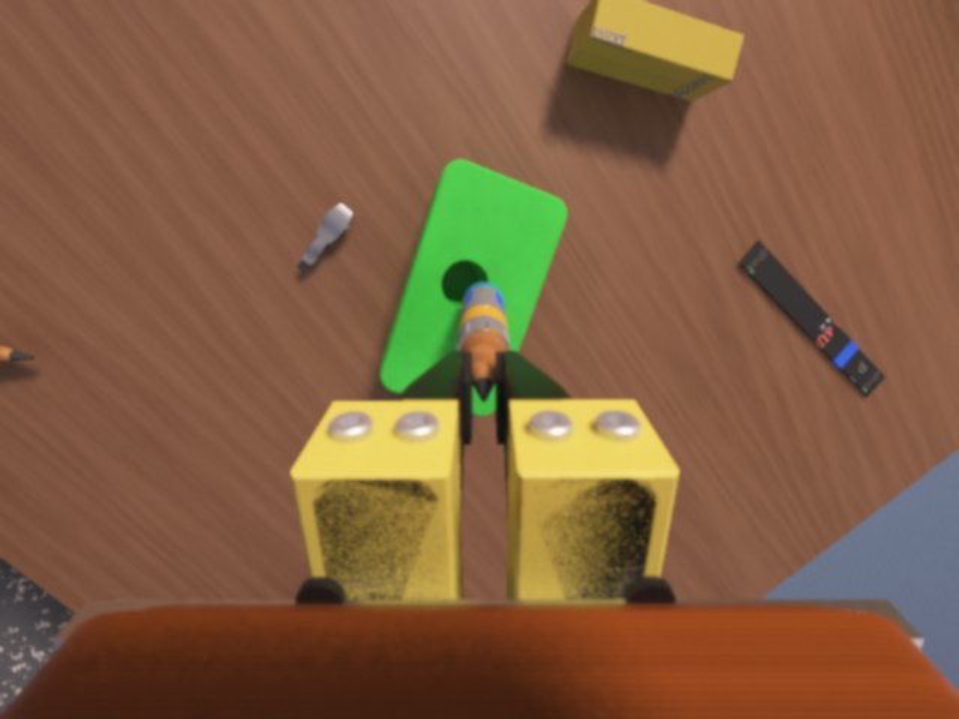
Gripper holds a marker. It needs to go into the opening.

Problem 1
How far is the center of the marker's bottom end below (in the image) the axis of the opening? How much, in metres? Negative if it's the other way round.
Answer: 0.0066
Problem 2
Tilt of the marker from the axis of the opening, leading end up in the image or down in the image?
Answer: Up
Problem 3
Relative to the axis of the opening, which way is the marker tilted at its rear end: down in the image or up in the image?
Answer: Down
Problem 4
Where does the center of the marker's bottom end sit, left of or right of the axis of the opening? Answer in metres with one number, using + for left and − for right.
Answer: -0.0067
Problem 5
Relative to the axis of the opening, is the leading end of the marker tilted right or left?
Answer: Right
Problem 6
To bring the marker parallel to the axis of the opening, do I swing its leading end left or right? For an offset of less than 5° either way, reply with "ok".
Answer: Left
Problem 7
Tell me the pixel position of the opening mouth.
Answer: (465,284)
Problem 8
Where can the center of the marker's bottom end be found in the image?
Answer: (483,301)
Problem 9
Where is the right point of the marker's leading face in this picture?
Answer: (500,301)
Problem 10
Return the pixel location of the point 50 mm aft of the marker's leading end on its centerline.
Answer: (483,343)
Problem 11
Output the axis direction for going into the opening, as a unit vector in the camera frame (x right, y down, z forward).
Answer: [-0.16, -0.22, 0.96]
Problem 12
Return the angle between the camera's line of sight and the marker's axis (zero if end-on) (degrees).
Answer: 16°
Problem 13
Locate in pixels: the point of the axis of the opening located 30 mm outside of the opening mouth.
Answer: (476,290)
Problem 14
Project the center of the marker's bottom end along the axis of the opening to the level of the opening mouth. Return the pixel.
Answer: (481,299)
